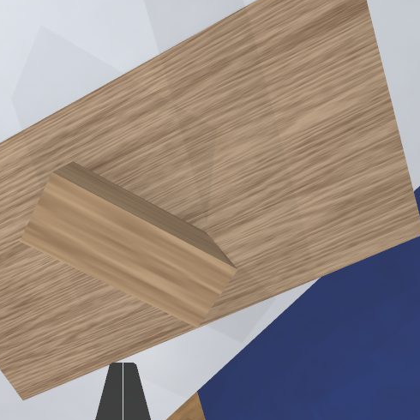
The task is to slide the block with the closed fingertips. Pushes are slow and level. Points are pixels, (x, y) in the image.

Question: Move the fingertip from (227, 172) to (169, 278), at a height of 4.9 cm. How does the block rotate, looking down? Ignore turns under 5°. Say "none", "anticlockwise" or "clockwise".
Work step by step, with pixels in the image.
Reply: In the image, it goes mostly down.
The center of mass is at (128, 235). Projected to the push's height, it's at (129, 240).
The push's line passes right of the center of mass.
Pushing down, right of the center of mass, turns it clockwise.
Answer: clockwise
